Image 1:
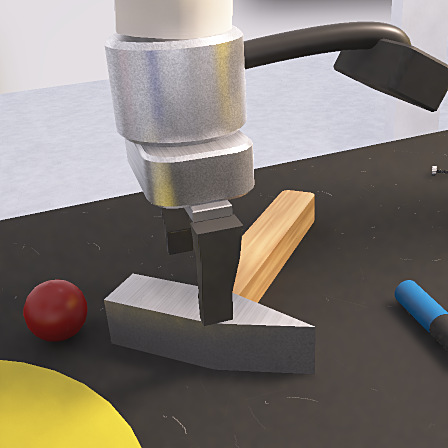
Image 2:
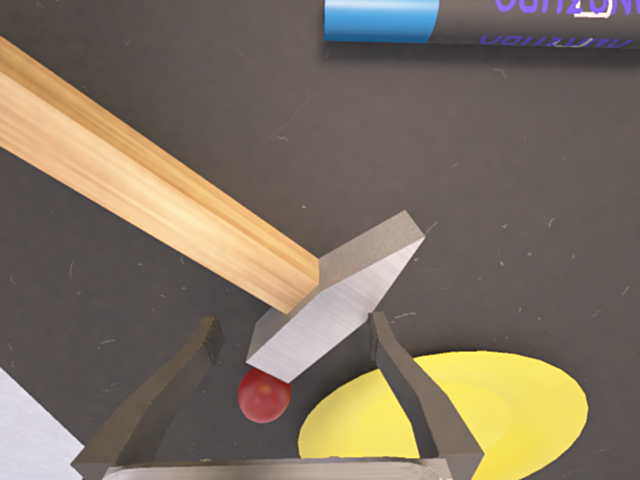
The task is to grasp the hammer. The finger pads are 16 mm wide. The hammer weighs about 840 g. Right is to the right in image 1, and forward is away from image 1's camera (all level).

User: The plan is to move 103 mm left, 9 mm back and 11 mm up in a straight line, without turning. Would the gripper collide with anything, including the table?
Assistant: No
